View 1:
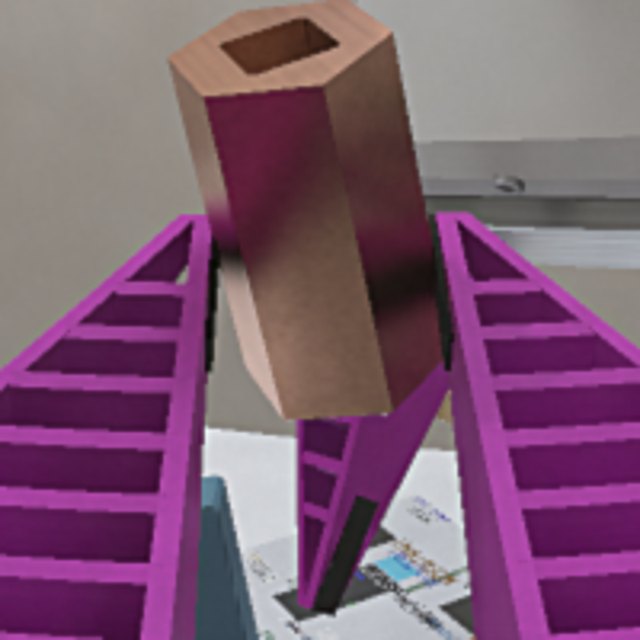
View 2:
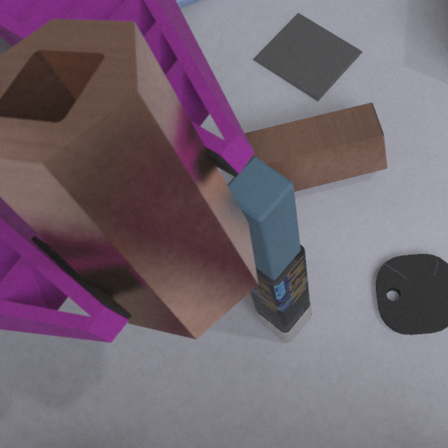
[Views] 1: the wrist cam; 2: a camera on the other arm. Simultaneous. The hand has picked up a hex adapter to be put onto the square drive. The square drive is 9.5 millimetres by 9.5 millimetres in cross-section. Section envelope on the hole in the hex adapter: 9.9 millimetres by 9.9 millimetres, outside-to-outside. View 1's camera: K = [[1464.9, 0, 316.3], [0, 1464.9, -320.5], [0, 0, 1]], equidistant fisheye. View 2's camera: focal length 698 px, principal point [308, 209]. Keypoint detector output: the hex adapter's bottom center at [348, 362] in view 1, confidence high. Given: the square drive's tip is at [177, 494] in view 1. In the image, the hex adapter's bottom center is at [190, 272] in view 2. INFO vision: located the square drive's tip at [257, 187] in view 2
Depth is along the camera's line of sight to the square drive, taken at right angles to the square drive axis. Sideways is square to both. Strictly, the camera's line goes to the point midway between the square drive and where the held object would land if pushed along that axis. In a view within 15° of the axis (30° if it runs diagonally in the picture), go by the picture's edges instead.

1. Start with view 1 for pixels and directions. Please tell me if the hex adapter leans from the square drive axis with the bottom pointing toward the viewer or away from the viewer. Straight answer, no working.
Away
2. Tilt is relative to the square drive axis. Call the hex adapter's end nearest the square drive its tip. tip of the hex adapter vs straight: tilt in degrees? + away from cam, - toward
+16.7°
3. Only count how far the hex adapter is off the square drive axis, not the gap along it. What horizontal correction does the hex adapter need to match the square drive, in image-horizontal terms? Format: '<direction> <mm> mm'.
left 21.1 mm
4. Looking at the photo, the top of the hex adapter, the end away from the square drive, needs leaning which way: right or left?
right
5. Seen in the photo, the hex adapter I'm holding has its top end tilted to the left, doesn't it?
Yes
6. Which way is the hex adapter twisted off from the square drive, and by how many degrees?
Counterclockwise, 21.0°
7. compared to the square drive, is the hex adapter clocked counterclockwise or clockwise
counterclockwise
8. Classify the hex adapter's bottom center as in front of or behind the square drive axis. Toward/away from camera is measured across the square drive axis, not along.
Behind
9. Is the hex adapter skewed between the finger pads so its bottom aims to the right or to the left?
Right
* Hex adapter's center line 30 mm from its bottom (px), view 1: [296, 131]
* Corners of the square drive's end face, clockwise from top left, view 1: [145, 483], [218, 475], [212, 505], [135, 513]
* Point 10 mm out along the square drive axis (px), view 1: [160, 413]
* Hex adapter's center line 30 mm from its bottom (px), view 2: [93, 144]
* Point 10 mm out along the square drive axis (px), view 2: [251, 159]
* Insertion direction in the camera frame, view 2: [0.03, 0.42, 0.91]
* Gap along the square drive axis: 10.9 mm
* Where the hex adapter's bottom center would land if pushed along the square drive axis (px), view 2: [203, 294]
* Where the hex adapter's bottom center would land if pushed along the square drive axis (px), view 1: [364, 449]
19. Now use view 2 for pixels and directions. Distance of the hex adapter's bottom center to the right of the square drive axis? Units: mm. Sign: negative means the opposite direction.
-14.6
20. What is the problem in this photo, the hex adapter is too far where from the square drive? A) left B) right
A
